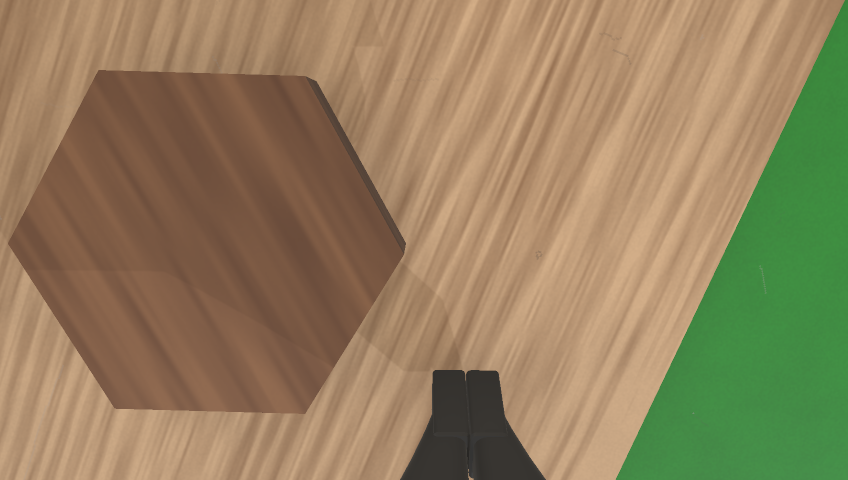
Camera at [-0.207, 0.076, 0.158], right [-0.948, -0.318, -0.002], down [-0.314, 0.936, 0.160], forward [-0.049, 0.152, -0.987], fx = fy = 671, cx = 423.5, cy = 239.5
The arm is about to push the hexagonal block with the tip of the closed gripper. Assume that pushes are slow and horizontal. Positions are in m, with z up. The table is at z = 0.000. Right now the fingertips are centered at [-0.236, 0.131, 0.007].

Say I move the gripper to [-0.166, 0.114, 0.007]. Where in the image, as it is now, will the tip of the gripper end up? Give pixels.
[200, 233]

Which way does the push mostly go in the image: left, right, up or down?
left

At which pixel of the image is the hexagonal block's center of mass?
[216, 243]

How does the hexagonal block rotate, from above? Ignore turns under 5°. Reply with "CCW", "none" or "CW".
none
